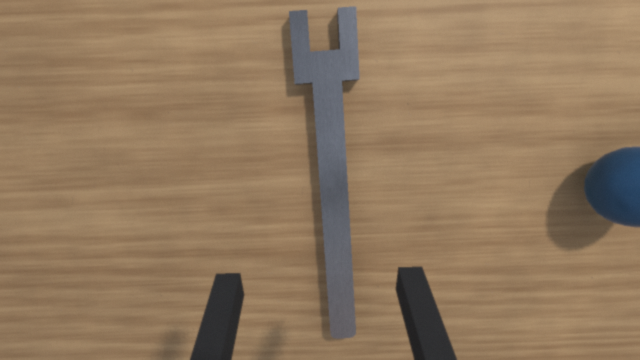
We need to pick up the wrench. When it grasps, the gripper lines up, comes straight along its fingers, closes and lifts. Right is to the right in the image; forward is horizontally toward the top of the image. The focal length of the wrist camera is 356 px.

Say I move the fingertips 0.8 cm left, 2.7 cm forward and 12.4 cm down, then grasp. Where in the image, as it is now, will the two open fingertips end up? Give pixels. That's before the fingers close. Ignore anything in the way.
(262, 172) and (349, 169)

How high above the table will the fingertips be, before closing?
0.5 cm

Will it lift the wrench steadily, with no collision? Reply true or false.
true

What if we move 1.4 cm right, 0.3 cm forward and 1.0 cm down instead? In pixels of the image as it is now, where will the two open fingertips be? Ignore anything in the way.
(277, 267) and (422, 262)

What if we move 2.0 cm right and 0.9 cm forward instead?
(290, 263) and (445, 258)

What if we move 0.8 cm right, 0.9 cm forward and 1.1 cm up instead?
(256, 274) and (423, 268)

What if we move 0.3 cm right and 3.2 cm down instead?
(261, 254) and (388, 249)

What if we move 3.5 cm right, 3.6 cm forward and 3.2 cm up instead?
(327, 226) and (530, 219)

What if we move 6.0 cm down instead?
(262, 235) and (373, 231)

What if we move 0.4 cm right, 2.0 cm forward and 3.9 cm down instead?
(263, 212) and (388, 208)
